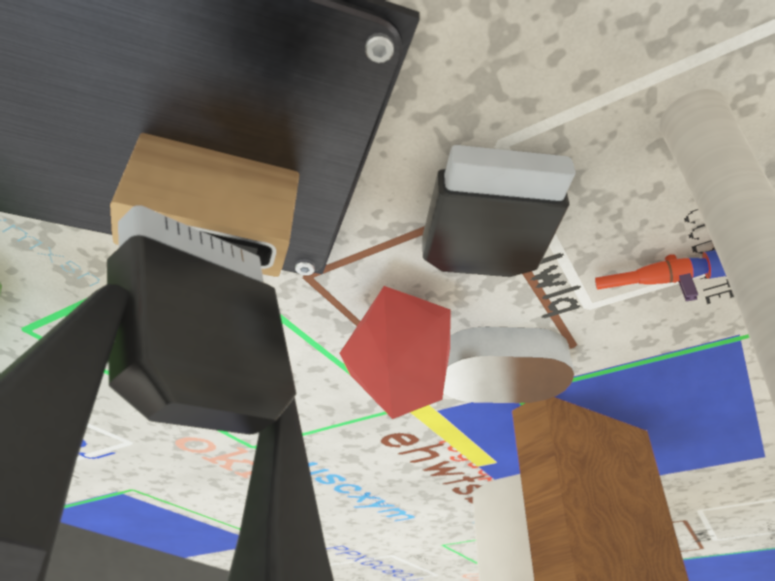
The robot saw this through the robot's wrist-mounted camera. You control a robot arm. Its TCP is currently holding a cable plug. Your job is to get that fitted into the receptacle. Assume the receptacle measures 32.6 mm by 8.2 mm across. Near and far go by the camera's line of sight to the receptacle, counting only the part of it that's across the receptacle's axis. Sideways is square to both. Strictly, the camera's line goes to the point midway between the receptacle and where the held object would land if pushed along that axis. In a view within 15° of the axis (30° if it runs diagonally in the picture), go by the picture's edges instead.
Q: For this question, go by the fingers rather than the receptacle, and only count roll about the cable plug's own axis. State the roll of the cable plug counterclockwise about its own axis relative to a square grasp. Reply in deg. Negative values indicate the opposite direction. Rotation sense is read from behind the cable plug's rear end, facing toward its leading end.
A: 5
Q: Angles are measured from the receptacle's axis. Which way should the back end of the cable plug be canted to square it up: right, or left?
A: It should be canted left.
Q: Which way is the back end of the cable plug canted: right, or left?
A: It's canted right.
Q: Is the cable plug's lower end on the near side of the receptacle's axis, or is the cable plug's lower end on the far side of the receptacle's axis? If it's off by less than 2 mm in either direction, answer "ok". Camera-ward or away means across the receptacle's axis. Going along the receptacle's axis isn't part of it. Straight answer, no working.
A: Near side
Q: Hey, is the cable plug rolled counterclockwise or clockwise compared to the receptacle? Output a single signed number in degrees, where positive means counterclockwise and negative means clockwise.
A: -33
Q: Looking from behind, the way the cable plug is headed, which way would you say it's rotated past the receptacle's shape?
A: Clockwise.
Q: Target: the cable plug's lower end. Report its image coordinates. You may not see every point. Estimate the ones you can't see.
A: [194, 241]
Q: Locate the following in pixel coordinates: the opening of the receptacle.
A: [201, 242]
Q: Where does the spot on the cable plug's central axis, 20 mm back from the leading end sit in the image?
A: [203, 318]
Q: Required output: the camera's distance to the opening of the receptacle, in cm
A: 14.4 cm
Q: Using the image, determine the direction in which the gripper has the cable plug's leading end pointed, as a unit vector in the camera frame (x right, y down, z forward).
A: [-0.27, -0.81, 0.52]
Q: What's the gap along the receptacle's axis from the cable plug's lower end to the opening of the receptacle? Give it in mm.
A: 6.3 mm
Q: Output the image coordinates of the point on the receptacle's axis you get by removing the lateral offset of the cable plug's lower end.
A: [195, 263]
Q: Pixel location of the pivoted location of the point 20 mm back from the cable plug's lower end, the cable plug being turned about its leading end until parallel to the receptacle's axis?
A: [173, 317]
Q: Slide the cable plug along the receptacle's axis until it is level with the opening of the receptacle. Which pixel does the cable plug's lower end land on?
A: [200, 220]
